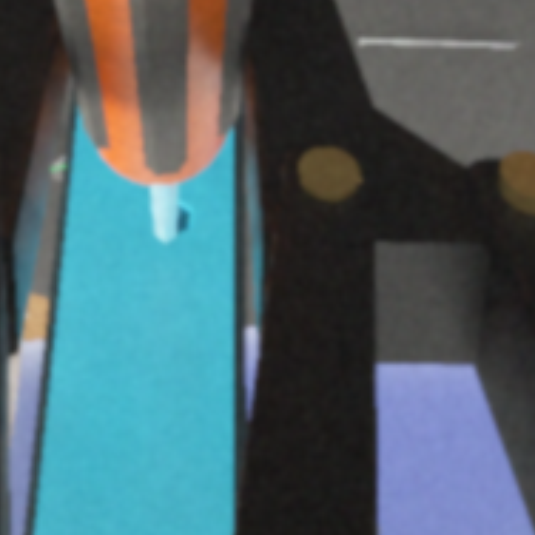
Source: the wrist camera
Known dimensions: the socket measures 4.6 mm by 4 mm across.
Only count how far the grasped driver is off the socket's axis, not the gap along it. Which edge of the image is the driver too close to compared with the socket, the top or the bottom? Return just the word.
bottom
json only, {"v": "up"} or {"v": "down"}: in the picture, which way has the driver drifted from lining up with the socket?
{"v": "down"}
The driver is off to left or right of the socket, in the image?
Left
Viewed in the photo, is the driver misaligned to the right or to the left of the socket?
Left
